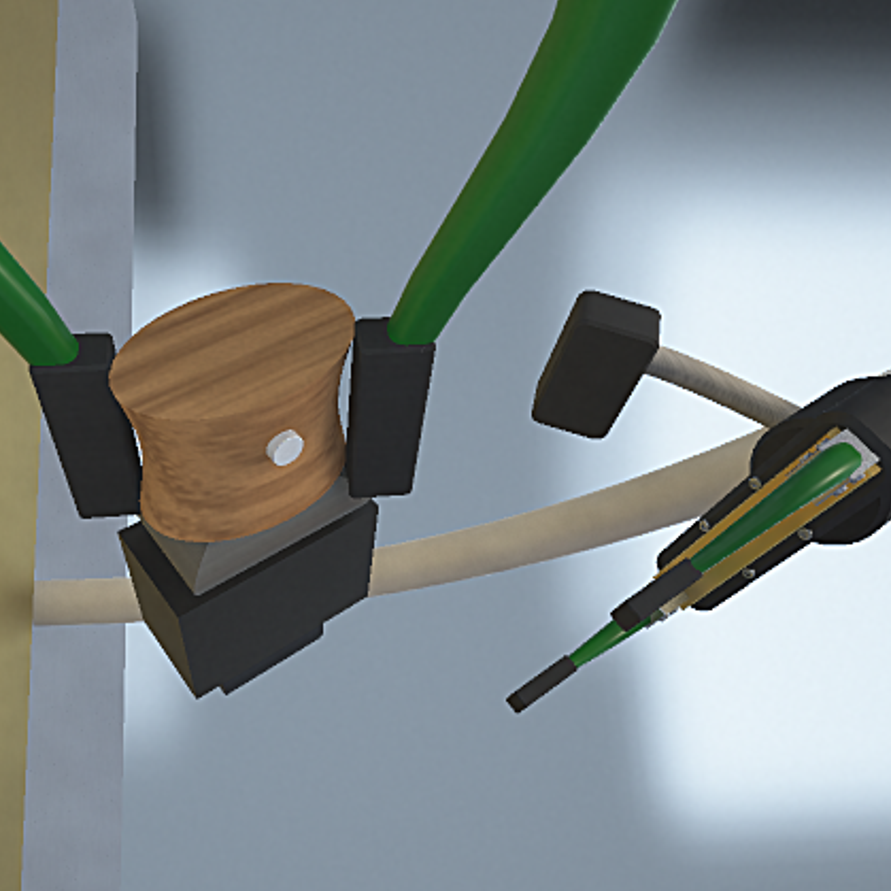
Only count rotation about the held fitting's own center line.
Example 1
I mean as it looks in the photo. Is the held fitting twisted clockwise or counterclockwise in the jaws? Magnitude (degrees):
Counterclockwise, 29°
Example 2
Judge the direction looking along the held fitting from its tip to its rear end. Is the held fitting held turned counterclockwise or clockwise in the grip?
Clockwise
